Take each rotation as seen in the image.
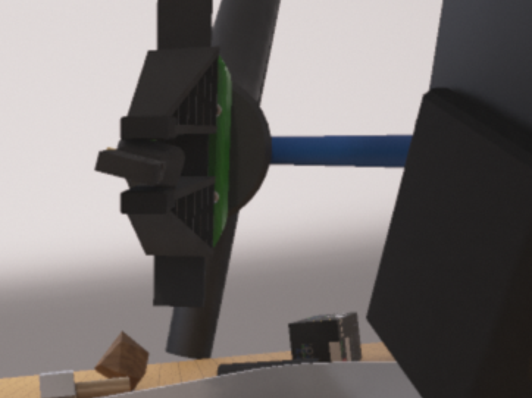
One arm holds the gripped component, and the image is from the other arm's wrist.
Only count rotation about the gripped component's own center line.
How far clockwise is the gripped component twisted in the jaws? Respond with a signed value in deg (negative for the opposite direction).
+15
